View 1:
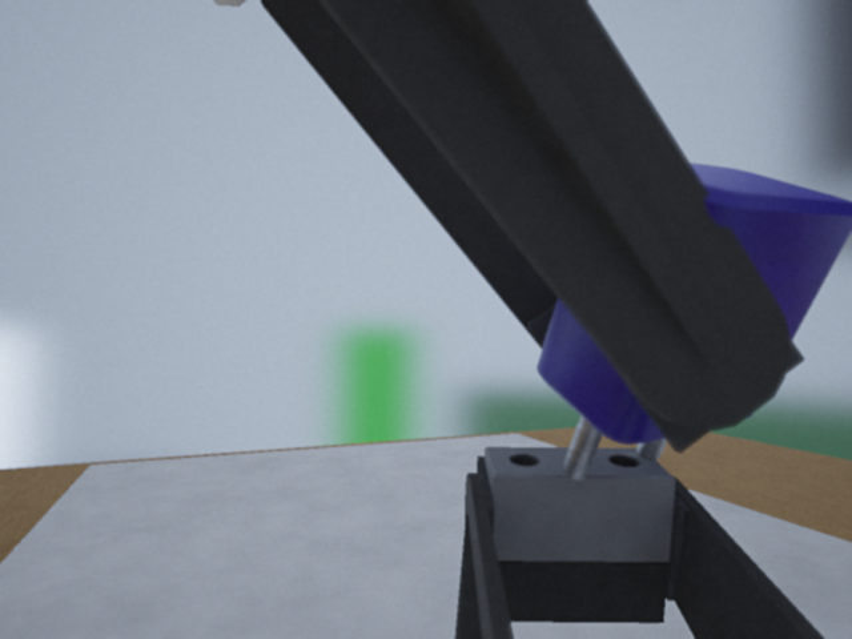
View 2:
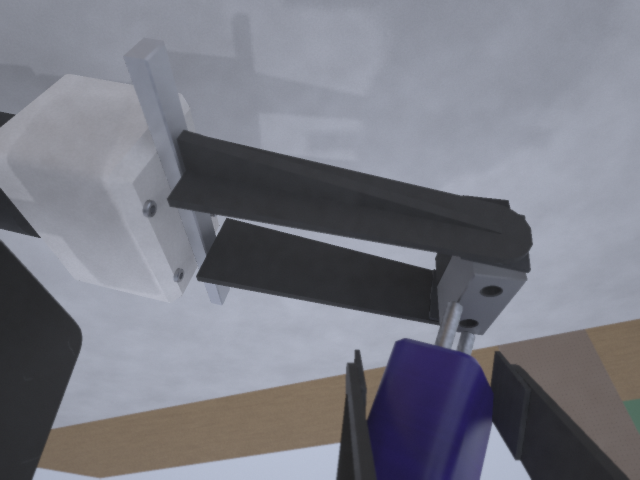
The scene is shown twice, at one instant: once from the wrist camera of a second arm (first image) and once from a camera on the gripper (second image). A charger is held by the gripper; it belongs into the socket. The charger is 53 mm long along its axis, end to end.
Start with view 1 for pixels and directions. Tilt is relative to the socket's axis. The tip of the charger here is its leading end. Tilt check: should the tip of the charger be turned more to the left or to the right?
right
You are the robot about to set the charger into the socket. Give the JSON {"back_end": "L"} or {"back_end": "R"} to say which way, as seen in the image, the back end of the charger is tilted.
{"back_end": "R"}
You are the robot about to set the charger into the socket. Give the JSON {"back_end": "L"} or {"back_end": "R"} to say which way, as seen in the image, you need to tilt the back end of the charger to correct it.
{"back_end": "L"}
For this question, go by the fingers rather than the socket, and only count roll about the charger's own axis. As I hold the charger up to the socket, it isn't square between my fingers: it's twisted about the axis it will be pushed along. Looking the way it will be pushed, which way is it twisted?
Counterclockwise
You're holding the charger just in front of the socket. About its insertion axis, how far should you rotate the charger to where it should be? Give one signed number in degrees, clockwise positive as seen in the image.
+28.1°
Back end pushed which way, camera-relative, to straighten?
Away from the camera.
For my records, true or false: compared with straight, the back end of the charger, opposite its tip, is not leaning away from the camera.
True
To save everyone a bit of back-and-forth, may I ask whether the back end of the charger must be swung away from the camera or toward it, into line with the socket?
Away
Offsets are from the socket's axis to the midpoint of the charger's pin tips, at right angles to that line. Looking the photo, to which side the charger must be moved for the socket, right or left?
Left
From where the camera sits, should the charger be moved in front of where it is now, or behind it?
behind
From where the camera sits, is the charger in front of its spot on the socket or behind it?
in front
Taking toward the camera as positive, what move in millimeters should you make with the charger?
-1 mm
